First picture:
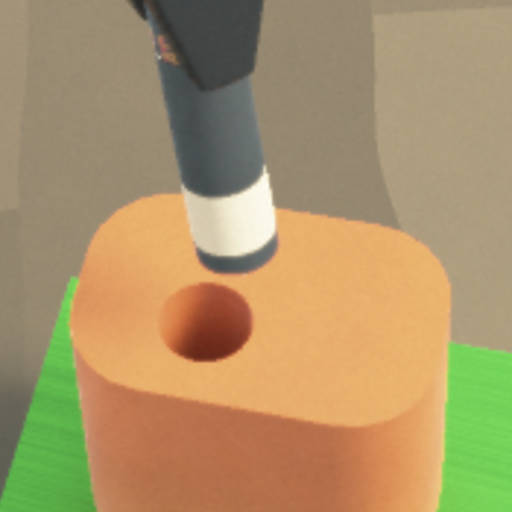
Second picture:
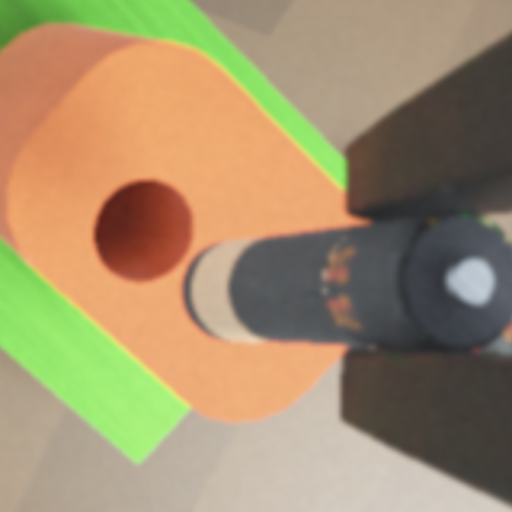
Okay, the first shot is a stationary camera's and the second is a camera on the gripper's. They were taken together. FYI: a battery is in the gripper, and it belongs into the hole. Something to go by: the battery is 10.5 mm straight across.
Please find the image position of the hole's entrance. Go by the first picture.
[205, 322]

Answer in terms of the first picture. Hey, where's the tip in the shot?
[237, 249]

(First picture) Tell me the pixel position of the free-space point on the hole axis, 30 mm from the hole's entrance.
[195, 179]

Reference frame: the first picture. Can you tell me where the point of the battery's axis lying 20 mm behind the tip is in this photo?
[213, 123]

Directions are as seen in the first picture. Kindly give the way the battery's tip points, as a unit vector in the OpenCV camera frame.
[0.19, 0.82, 0.54]

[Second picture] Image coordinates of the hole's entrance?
[143, 231]

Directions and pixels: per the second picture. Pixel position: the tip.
[226, 291]

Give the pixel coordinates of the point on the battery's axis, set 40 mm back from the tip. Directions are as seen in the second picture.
[433, 282]

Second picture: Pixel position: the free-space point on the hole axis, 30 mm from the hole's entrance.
[244, 293]

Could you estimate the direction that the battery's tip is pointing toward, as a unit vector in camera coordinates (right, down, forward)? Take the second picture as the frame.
[-0.19, 0.01, 0.98]

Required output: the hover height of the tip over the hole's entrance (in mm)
17 mm

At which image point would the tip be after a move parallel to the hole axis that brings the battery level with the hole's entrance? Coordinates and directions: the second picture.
[171, 256]

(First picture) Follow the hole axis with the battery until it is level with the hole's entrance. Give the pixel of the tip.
[242, 327]

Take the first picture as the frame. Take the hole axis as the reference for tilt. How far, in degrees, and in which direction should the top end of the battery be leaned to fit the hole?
6° to the right

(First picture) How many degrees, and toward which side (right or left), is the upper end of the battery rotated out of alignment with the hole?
6° to the left

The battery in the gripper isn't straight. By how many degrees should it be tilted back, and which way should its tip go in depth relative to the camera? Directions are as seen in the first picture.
14°, tip away from the camera

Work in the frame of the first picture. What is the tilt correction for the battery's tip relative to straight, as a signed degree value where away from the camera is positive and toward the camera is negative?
+14°

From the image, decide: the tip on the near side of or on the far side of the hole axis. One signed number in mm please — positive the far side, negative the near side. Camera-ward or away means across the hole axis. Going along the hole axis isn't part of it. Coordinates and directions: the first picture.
-1

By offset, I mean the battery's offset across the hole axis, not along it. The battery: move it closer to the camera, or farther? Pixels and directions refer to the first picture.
Farther

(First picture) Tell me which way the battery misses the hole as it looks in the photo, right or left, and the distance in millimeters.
Right, 5 millimeters

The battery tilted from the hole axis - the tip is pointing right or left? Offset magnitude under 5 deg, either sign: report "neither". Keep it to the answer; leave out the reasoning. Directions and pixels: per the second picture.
neither
